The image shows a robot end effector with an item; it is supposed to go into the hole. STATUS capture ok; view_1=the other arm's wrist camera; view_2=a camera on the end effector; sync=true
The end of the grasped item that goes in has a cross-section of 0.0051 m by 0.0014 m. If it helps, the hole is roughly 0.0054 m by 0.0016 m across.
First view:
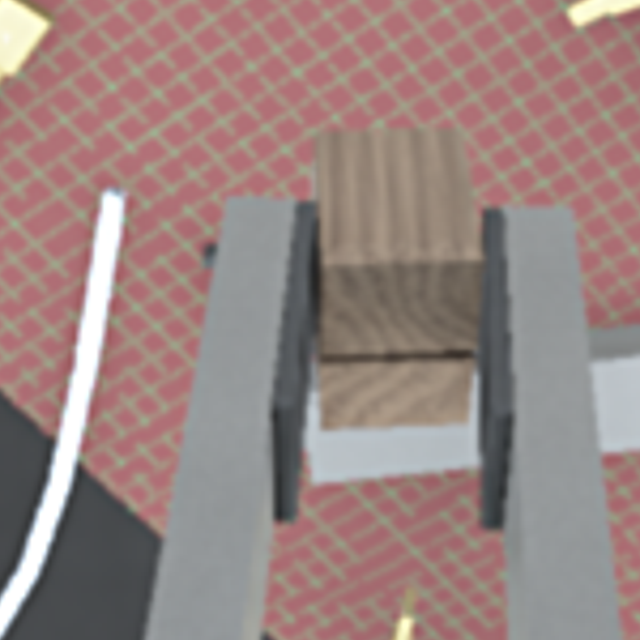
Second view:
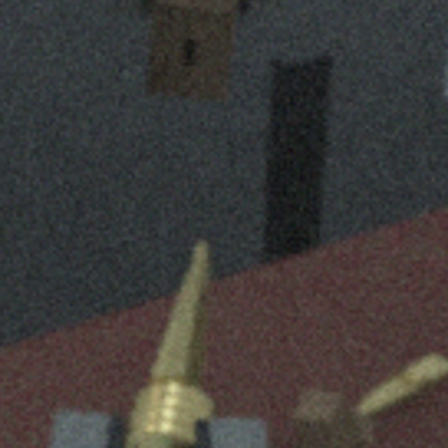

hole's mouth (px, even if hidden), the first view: (387, 360)
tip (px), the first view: (409, 603)
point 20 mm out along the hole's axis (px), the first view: (381, 480)
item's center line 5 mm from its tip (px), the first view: (404, 624)
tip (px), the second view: (204, 254)
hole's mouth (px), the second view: (190, 52)
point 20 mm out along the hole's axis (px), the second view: (185, 107)
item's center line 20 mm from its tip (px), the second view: (188, 337)
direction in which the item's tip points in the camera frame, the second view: [0.13, -0.67, 0.73]
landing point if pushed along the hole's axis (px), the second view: (215, 86)
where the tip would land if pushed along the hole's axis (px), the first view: (430, 316)
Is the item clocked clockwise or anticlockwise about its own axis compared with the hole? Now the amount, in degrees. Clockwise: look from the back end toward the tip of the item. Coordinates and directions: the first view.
Can't tell exactly from this view: somewhere between 7 degrees anticlockwise and 35 degrees anticlockwise. A closer look or another angle would help.
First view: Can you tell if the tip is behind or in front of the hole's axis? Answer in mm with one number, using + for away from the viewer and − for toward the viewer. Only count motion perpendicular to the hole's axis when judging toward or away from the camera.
6.8
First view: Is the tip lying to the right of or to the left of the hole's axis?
right
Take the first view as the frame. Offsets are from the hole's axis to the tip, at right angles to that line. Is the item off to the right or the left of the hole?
It's off to the right.
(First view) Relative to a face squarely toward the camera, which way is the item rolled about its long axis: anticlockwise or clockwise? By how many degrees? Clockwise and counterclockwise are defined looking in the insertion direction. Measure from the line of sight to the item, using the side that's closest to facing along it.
Hard to tell from this view: somewhere between 21 degrees clockwise and 7 degrees anticlockwise. I'd look again from closer, or from another side.
